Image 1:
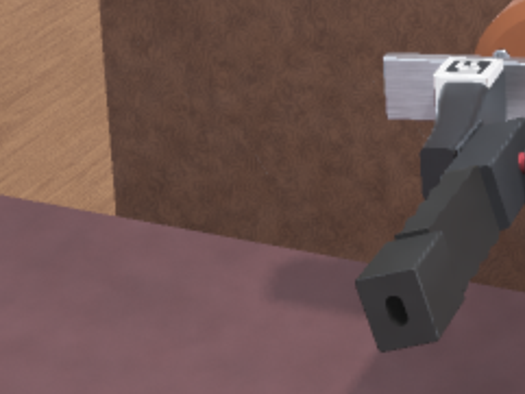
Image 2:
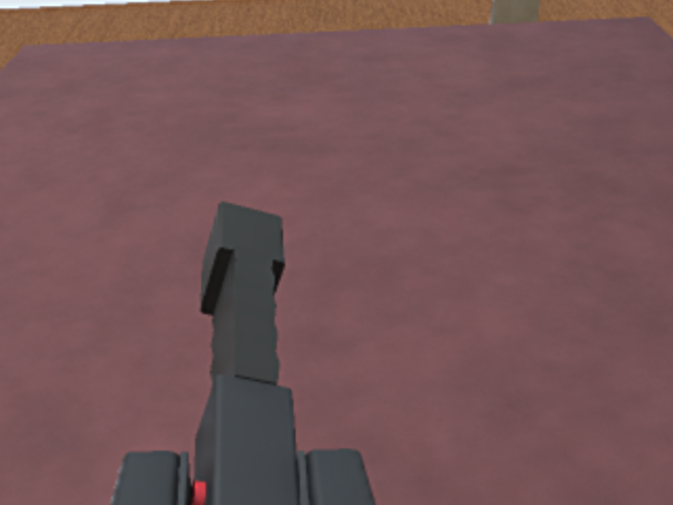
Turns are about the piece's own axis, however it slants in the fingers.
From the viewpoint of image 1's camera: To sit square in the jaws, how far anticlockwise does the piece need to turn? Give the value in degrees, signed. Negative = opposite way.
-15
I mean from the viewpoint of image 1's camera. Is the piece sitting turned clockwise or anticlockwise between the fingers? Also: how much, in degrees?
anticlockwise, 15 degrees
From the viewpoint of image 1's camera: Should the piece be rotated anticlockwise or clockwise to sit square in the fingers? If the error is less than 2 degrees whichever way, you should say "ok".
clockwise
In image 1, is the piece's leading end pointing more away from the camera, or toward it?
toward
